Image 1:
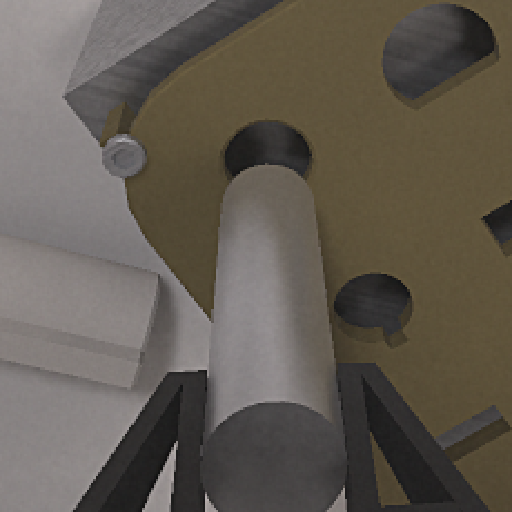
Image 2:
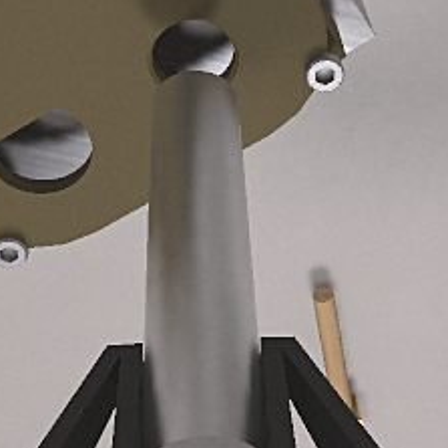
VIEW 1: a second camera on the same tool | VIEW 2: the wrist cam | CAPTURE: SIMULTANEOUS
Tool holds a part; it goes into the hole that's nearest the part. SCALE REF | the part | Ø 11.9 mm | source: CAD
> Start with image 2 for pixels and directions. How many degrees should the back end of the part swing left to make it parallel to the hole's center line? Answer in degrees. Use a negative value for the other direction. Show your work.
Leading end at [195, 106]
50 mm back along its center line: [203, 423]
If it were straight, that would be at [202, 383]
The difference has a component of 0.2 px right
At about 10.57 px/mm, that's 0.2 / 10.57 = 0.0 mm
Its back end leans asin(0.0 / 50) = 0° that way
Final answer: 0
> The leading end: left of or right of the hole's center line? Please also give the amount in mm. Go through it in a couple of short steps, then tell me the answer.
Leading end at [195, 106], hole at [193, 59]
Gap along the axis ≈ 13.0 mm
Pushed straight in, it lands at [194, 60]
Its miss has a component of 0.9 px right
Scale that way ≈ 6.76 px/mm
Offset = 0.9 / 6.76 = 0.1 mm
Final answer: Right, 0.1 mm
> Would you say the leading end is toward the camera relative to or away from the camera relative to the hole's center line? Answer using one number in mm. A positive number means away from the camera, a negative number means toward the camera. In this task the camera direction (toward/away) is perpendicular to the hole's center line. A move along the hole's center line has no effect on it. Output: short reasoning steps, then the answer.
Image 2: leading end at [195, 106], hole at [193, 59]
Image 1: leading end at [268, 208], hole at [268, 164]
Let g be the gap along the axis, d the offset away from image 2's camera, and s the offset to the right in image 2
s ≈ 0.1 mm
In image 2 it looks 6.3 mm out along the axis: 0.48 g + 0.88 d = 6.3
In image 1 it looks 5.5 mm out along the axis: 0.44 g - 0.9 d = 5.5
Solving: g = 12.8 mm, d = 0.2 mm
Final answer: 0.2
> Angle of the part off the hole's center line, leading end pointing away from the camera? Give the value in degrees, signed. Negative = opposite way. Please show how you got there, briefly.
Leading end at [195, 106]
50 mm back along its center line: [203, 423]
If it were straight, that would be at [202, 383]
The difference has a component of 41.8 px away from the camera
At about 7.7 px/mm, that's 41.8 / 7.7 = 5.4 mm
Its back end leans asin(5.4 / 50) = 6° that way, so its leading end points toward the camera
Final answer: -6
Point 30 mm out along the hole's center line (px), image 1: [271, 280]
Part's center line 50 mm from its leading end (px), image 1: [273, 428]
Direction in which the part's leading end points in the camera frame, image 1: [-0.08, -0.22, 0.97]
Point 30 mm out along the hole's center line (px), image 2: [195, 177]
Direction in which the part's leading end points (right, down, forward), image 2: [-0.08, -0.55, 0.83]
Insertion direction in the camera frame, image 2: [-0.08, -0.45, 0.89]
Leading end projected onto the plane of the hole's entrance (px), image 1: [267, 163]
